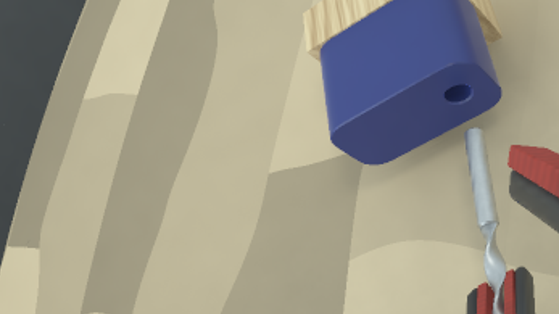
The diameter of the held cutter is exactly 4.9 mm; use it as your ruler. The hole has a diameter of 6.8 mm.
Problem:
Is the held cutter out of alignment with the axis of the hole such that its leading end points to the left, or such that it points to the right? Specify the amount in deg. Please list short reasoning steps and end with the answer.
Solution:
Leading end at (473, 132)
30 mm back along its center line: (491, 245)
If it were straight, that would be at (503, 241)
The difference has a component of 12.5 px to the left
At about 4.53 px/mm, that's 12.5 / 4.53 = 2.8 mm
Its rear end leans asin(2.8 / 30) = 5° that way, so its leading end points to the right
So: 5° right

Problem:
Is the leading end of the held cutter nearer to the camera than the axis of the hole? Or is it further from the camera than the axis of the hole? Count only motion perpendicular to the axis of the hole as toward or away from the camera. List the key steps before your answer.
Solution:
Leading end at (473, 132), hole at (458, 95)
Gap along the axis ≈ 8.4 mm
Pushed straight in, it lands at (465, 105)
Its miss has a component of 11.8 px further from the camera
Scale that way ≈ 2.44 px/mm
Offset = 11.8 / 2.44 = 4.8 mm
So: further

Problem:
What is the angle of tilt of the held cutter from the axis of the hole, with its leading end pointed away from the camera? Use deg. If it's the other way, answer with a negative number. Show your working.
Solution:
If it were straight, the held cutter would be seen about 56° from end-on
It's seen about 58° from end-on
Its rear end leans 58 - 56 = 2° further from the camera, so its leading end points nearer to the camera
So: -2
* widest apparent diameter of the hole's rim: 28 px
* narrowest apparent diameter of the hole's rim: 17 px
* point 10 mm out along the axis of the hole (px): (467, 127)
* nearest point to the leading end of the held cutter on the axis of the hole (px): (465, 122)
